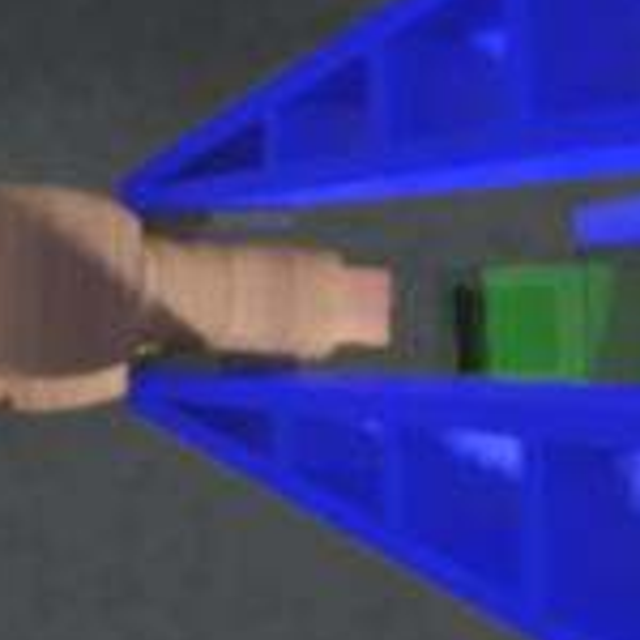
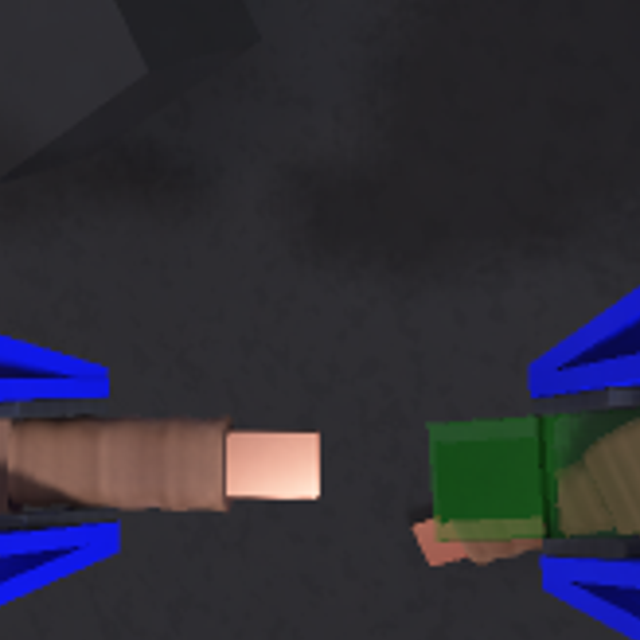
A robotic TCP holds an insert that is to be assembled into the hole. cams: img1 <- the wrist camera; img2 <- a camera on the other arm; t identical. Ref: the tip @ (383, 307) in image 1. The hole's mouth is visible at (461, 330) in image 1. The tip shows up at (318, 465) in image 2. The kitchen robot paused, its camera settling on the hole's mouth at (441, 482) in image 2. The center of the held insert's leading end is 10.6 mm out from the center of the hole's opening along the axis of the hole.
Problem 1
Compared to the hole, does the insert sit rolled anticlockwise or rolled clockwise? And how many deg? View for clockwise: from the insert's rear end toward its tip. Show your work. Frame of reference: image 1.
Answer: Across its tip, its midline runs from (382, 345) to (384, 269)
Matched to the hole, that would run from (383, 345) to (383, 269)
So it's rolled about 1° clockwise
Final answer: clockwise, 1°
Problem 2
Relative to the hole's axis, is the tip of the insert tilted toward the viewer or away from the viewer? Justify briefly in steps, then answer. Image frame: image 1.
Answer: Tip at (383, 307)
30 mm back along its center line: (123, 288)
If it were straight, that would be at (69, 318)
The difference has a component of 46.2 px toward the viewer
At about 6.86 px/mm, that's 46.2 / 6.86 = 6.7 mm
Its rear end leans asin(6.7 / 30) = 13° that way, so its tip points away from the viewer
Final answer: away
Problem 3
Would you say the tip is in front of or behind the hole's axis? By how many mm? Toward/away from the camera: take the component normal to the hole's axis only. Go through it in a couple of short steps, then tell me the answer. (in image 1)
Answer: Image 1: tip at (383, 307), hole at (461, 330)
Image 2: tip at (318, 465), hole at (441, 482)
Let g be the gap along the axis, d the offset away from image 1's camera, and s the offset downward in image 1
s ≈ -2.3 mm
In image 1 it looks 5.8 mm out along the axis: 0.76 g + 0.65 d = 5.8
In image 2 it looks 11.2 mm out along the axis: 0.96 g - 0.29 d = 11.2
Solving: g = 10.6 mm, d = -3.5 mm
Final answer: in front, 3.5 mm
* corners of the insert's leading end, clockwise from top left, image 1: (378, 269), (390, 269), (388, 345), (376, 345)
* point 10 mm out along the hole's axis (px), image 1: (362, 334)
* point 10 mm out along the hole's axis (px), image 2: (339, 487)
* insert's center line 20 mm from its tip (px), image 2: (119, 462)
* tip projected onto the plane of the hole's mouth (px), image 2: (427, 458)
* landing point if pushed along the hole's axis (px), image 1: (490, 303)
